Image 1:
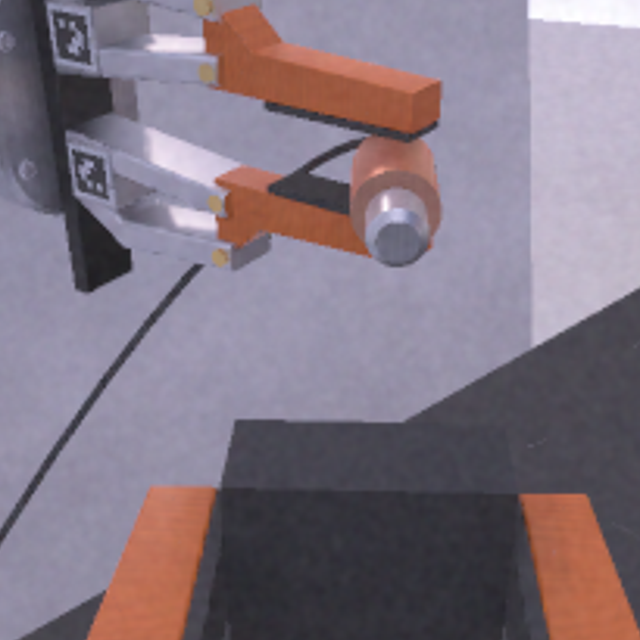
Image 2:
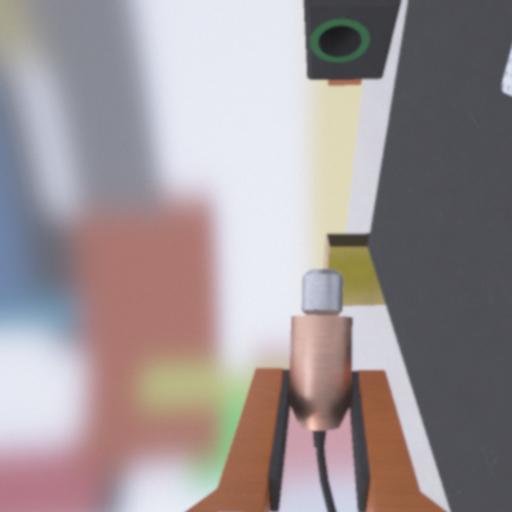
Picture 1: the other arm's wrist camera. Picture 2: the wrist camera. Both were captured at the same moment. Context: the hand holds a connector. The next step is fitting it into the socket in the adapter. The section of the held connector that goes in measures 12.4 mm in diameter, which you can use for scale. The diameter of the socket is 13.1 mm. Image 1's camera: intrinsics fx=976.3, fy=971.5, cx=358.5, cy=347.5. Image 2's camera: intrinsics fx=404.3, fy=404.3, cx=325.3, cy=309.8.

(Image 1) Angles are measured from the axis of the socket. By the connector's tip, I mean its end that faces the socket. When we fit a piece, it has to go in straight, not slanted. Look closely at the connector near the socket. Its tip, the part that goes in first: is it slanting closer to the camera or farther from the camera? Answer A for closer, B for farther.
B

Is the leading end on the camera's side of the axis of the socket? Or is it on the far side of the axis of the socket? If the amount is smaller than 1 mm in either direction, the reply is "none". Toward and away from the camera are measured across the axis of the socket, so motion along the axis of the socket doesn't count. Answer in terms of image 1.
Camera's side

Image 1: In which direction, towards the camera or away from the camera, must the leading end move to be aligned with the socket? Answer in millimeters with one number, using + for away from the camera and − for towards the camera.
6.4

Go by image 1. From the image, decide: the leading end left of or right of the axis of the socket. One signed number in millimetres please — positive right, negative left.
7.7

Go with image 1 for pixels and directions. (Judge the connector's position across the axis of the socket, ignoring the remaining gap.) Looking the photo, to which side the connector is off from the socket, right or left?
Right
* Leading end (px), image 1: (397, 242)
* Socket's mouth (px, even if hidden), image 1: (350, 479)
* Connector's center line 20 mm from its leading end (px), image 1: (395, 201)
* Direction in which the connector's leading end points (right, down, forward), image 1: [-0.01, 0.52, -0.85]
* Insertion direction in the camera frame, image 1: [-0.02, 0.48, -0.88]
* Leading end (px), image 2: (322, 271)
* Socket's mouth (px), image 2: (339, 42)
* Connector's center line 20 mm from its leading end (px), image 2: (321, 337)
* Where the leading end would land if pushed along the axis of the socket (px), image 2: (317, 59)
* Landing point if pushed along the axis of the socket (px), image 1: (407, 439)

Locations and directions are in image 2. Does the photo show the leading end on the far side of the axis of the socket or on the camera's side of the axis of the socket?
Far side

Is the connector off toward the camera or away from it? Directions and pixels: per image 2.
away
